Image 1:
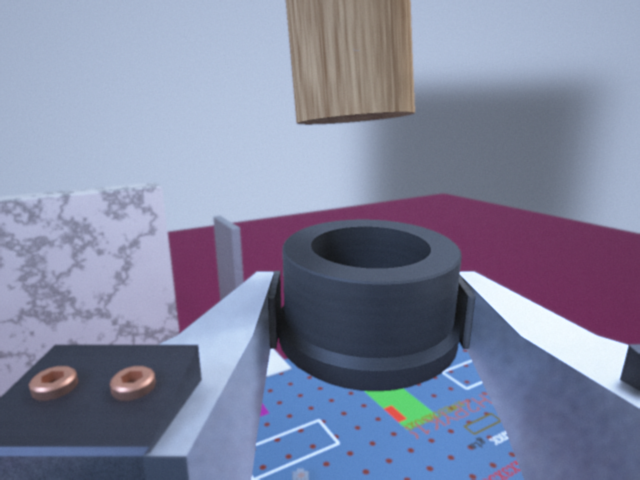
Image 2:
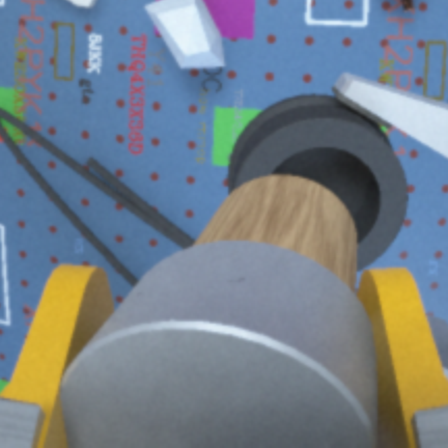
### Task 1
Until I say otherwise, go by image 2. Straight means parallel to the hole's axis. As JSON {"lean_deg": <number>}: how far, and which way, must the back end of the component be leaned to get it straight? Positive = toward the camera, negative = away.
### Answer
{"lean_deg": -2.9}
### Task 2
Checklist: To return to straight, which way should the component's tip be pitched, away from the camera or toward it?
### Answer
The tip should be pitched 2.9° toward the camera.
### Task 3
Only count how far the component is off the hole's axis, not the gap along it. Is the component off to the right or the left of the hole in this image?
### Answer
The left
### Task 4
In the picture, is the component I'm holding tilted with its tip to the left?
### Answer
No
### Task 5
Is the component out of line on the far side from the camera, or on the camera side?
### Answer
On the camera side, 4 mm.
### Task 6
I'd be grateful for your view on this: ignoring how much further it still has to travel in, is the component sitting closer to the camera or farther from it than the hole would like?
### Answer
closer
